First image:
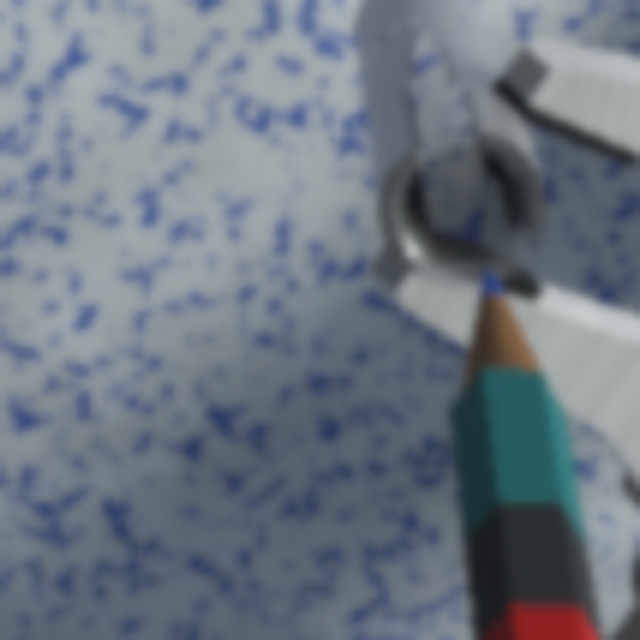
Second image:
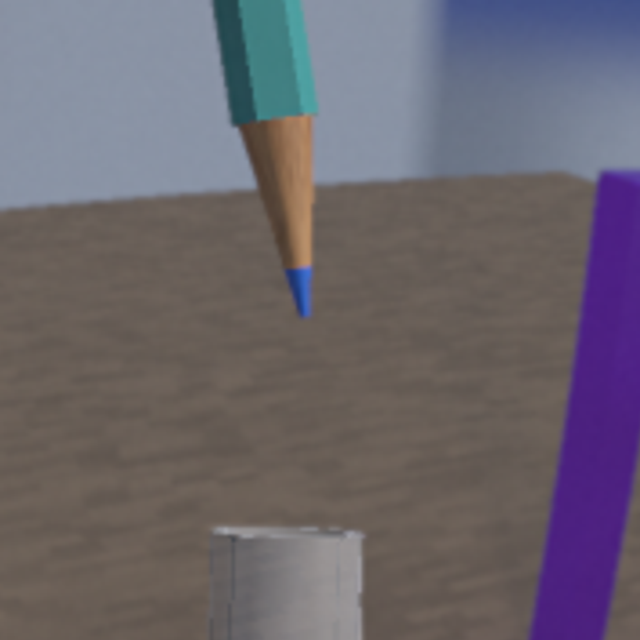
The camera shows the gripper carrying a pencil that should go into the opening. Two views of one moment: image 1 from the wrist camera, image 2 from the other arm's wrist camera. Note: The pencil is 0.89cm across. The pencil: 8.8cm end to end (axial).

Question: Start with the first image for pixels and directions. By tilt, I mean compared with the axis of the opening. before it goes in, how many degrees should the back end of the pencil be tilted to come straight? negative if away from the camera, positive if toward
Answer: +11°

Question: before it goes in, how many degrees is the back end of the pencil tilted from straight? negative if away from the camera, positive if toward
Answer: -11°

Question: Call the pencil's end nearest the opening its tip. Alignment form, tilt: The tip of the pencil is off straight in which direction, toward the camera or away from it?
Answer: The tip is off straight by 11° toward the camera.

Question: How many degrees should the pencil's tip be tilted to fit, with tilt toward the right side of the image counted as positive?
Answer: -3°

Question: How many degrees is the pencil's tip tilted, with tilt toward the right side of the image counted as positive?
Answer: 3°

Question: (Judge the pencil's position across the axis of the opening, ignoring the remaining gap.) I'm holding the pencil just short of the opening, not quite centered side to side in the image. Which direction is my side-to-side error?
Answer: Rightward.

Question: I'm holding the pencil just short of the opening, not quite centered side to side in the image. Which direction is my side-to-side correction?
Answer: Leftward.

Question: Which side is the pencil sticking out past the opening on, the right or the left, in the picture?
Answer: right

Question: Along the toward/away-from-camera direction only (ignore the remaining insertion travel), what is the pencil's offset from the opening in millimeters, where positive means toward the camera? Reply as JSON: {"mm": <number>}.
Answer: {"mm": 1}

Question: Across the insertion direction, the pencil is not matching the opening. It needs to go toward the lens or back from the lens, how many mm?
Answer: Back from the lens, 1 mm.

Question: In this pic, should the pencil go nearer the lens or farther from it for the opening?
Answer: Farther
